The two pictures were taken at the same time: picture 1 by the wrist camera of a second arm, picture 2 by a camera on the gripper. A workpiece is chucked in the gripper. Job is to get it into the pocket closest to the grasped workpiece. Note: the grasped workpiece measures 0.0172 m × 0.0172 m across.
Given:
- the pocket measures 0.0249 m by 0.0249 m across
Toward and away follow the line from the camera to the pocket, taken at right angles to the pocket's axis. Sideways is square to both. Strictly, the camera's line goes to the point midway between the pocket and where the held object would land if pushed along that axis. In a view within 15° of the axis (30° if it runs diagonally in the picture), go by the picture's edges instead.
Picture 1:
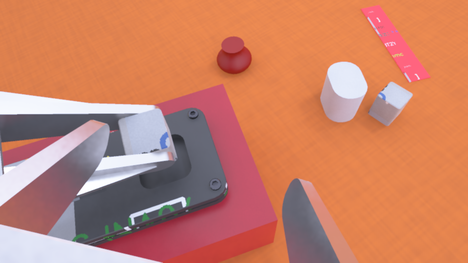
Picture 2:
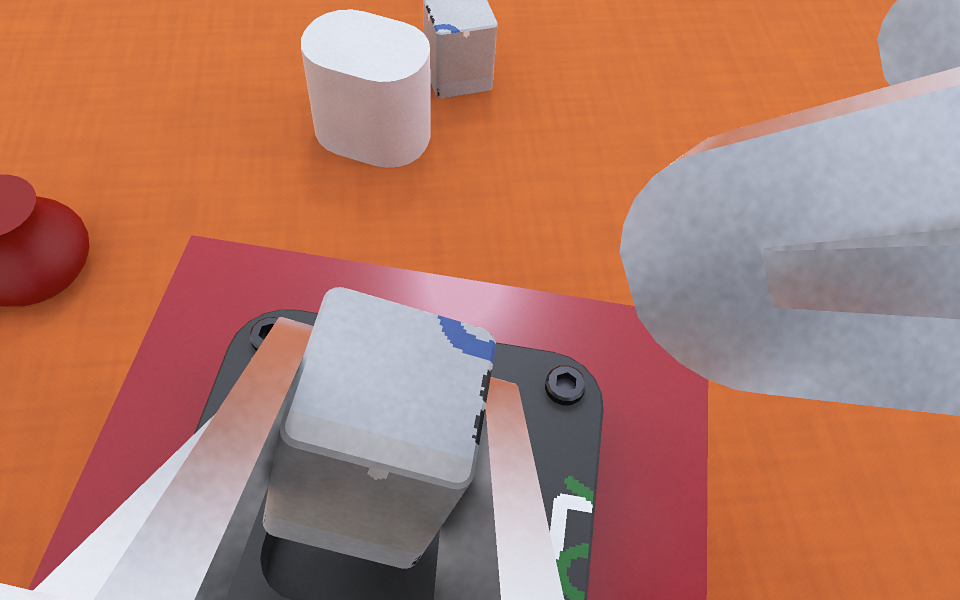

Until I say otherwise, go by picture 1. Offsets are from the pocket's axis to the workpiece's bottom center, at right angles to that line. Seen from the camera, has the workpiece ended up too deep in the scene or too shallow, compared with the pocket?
Too deep
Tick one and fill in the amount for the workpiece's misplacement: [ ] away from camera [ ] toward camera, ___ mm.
Away from camera, 1.9 mm
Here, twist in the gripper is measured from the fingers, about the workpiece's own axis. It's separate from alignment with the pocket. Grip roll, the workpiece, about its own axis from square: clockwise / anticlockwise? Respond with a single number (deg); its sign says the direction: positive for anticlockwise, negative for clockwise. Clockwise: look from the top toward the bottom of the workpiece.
0
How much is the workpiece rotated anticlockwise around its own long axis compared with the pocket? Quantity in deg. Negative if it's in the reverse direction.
0
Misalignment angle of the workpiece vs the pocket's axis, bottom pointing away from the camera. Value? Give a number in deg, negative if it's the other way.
13
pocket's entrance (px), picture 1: (162, 160)
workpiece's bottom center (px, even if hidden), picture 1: (155, 148)
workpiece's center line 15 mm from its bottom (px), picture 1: (148, 138)
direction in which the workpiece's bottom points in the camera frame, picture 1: [-0.06, 0.33, 0.94]
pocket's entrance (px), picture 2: (379, 506)
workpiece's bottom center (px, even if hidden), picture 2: (357, 479)
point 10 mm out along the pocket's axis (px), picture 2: (374, 476)
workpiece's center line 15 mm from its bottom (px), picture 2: (380, 420)
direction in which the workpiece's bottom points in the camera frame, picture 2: [-0.27, 0.56, 0.78]
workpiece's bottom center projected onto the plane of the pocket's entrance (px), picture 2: (363, 509)
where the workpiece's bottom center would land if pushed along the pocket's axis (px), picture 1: (160, 157)
